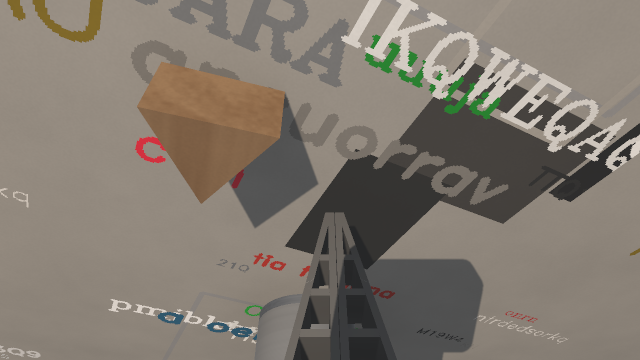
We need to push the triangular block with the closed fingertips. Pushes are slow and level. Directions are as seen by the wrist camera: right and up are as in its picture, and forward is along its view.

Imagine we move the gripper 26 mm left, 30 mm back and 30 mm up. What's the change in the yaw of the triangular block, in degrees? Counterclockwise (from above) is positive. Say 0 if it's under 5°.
35

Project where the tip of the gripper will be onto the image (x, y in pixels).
(246, 129)
